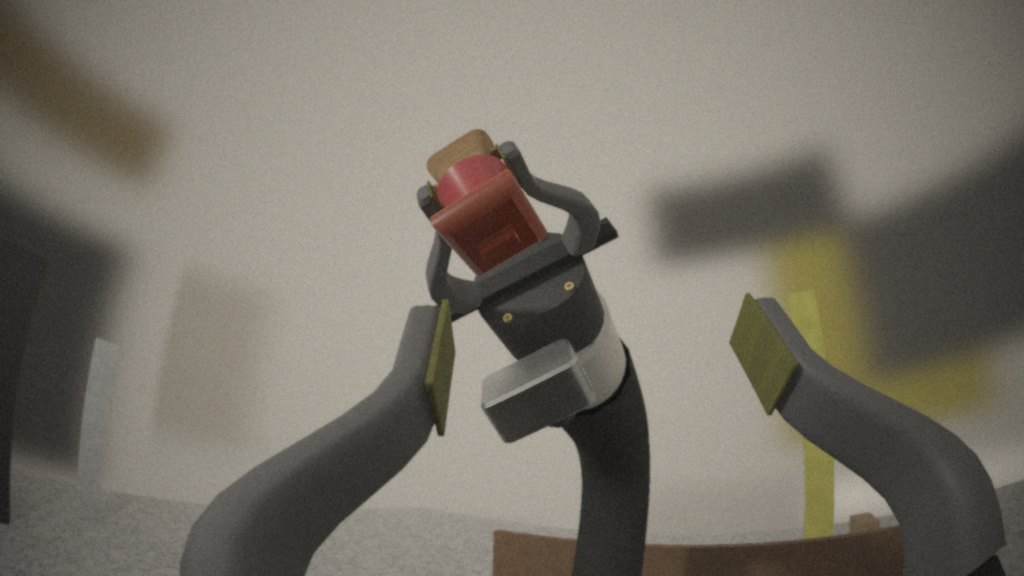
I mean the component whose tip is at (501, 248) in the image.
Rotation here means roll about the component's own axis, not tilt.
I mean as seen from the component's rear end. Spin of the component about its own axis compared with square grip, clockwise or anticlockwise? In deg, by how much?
4° clockwise
